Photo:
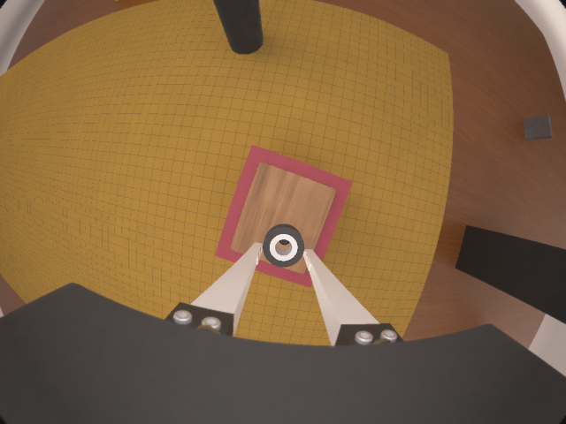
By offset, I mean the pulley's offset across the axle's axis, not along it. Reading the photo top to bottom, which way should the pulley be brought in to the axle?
Toward the top

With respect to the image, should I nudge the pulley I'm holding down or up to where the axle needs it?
up

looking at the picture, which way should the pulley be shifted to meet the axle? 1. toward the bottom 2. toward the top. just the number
2
